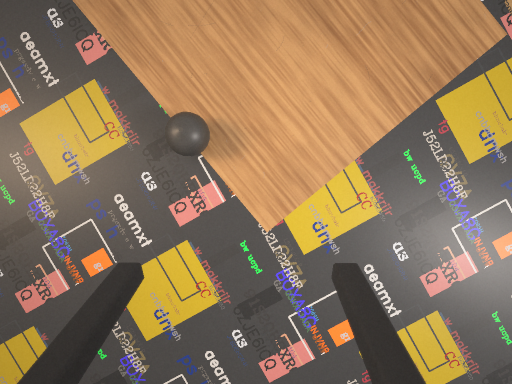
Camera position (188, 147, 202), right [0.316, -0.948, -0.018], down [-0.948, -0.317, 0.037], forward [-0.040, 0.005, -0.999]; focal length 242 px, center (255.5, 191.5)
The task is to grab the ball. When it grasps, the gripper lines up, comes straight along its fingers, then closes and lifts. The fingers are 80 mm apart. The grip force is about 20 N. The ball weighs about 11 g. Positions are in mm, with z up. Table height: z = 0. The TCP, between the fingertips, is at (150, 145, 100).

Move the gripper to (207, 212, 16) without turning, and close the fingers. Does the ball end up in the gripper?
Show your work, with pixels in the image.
Open fingertips: (136, 133) and (240, 133)
Their height above the table: 16 mm
Way in: clear.
The fingers overlap it by 18 mm from their tips.
Width at the pads: 32 mm
Once gripped, the pads press on it head-on.
Weight: about 11 g
Center of mass: (187, 134)
The pads can hold that.
Answer: Yes.

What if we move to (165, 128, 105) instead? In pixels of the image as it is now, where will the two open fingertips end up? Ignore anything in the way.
(188, 251) and (386, 251)

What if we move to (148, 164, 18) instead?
(171, 225) and (275, 225)

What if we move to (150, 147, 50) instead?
(178, 240) and (305, 240)

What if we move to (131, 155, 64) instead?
(148, 271) and (285, 272)
